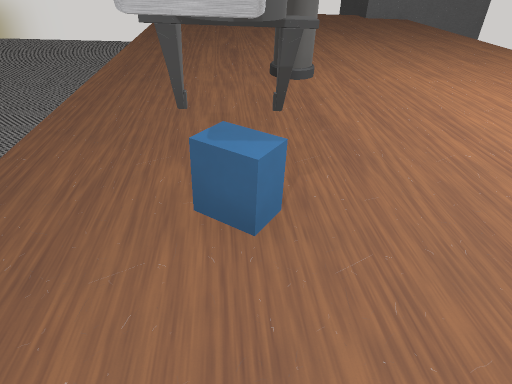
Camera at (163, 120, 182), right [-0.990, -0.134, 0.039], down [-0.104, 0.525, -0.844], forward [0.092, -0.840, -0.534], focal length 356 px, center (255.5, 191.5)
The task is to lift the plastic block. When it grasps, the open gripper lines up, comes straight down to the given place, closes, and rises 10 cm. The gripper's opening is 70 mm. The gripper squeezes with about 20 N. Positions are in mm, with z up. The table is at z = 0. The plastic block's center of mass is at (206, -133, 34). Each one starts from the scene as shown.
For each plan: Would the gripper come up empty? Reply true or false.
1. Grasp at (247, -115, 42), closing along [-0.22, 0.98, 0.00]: true
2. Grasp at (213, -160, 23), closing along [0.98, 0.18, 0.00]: true
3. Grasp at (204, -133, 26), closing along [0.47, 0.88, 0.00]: false
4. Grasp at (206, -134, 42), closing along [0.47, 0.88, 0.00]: false
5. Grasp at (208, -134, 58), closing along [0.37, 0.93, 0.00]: false
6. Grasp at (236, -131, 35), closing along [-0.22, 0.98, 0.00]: true
